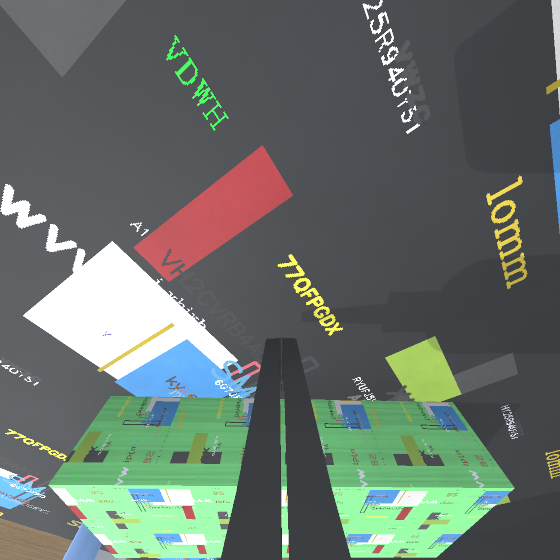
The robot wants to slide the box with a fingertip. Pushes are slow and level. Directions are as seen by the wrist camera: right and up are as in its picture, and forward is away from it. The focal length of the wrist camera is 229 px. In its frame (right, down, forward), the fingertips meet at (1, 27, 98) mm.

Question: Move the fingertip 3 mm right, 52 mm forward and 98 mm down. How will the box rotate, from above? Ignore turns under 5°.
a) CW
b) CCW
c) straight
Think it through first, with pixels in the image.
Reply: The push goes from (281, 342) to (285, 471).
In the image, it goes mostly down.
The center of mass is at (282, 480). Projected to the push's height, it's at (282, 473).
The push's line passes through the center of mass.
Pushing down, through the center of mass, slides it with almost no turn.
Answer: c
